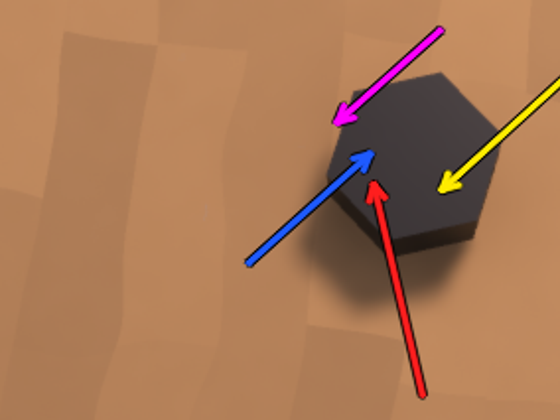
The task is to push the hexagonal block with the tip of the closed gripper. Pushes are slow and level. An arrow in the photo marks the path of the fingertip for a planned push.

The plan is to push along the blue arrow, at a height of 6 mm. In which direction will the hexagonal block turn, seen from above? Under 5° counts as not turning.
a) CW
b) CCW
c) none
a
